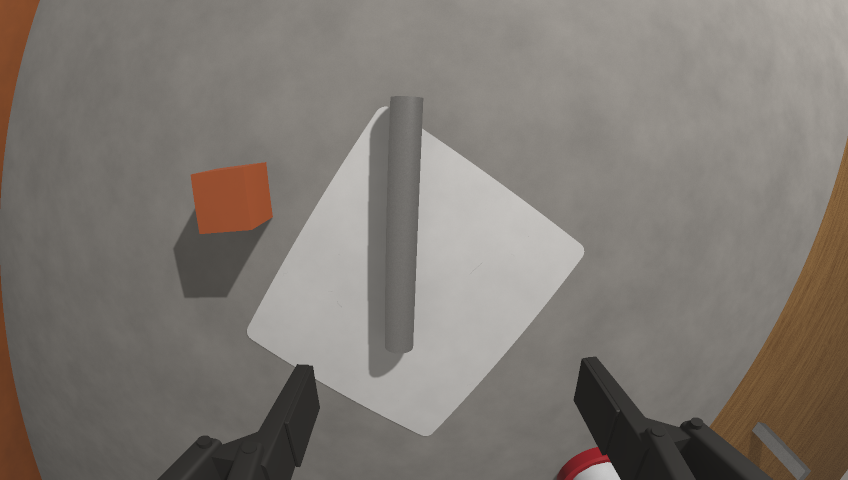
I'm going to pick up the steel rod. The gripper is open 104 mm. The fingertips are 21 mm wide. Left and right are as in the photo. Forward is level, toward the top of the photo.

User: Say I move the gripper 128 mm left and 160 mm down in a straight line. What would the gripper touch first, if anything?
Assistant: Nothing
